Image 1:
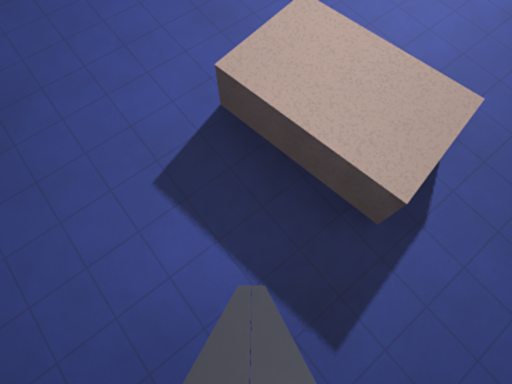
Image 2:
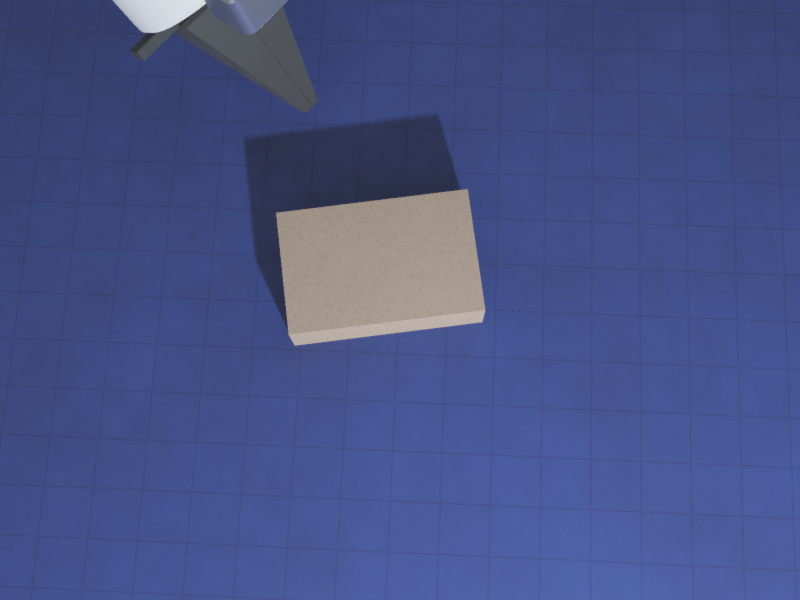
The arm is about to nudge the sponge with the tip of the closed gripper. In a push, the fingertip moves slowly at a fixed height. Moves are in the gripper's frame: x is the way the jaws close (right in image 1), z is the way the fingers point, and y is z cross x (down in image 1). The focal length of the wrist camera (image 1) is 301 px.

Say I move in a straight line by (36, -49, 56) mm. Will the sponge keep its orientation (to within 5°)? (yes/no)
yes

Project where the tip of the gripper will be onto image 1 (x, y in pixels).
(330, 126)
